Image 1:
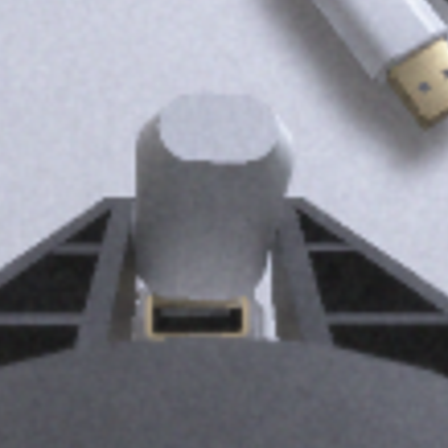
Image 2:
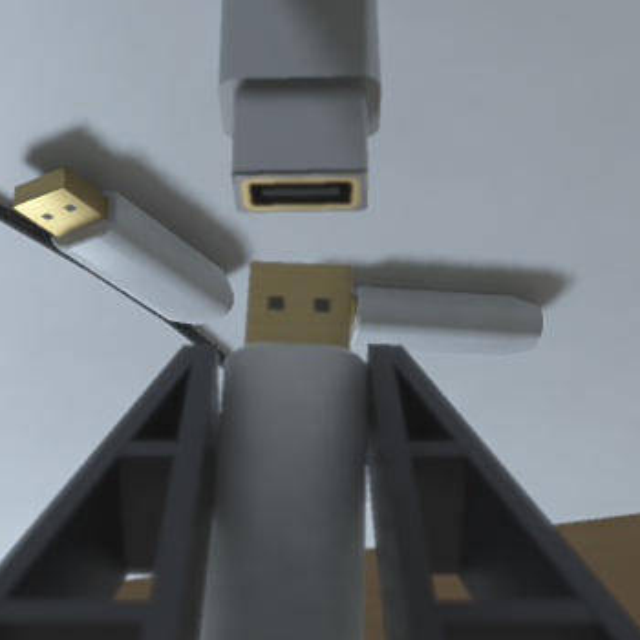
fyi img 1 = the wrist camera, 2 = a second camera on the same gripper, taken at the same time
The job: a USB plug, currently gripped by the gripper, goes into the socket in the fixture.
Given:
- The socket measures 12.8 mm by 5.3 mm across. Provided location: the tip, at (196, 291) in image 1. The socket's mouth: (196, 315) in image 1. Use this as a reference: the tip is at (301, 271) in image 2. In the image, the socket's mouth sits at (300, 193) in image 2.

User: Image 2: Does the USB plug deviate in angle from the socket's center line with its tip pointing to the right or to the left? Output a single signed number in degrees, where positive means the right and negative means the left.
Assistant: 3
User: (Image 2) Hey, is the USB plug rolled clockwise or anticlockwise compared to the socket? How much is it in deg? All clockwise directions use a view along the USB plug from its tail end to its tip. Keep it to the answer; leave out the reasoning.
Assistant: 2 degrees clockwise
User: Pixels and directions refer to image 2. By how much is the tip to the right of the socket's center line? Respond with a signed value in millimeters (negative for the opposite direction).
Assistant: 0.0
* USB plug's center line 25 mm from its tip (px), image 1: (205, 224)
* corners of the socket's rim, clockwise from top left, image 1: (151, 299), (241, 296), (243, 332), (152, 335)
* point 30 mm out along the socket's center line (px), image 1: (195, 242)
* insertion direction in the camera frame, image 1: [-0.02, 0.35, 0.94]
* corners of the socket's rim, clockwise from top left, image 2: (247, 182), (352, 180), (352, 204), (250, 206)
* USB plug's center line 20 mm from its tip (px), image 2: (293, 427)
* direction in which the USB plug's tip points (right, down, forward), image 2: [0.05, -0.87, 0.50]
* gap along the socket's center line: 11.1 mm
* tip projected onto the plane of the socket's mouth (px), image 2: (300, 193)
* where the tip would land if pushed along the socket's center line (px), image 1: (196, 315)
